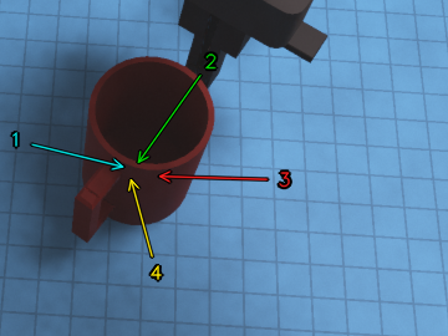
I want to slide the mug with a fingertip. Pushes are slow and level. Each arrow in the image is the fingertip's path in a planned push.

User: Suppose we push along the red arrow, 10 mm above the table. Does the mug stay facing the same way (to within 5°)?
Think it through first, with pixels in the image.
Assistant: The push goes from (267, 179) to (159, 176).
In the image, it goes mostly left.
The center of mass is at (136, 156). Projected to the push's height, it's at (131, 175).
The push's line passes through the center of mass.
Pushing left, through the center of mass, slides it with almost no turn.
Answer: Yes.
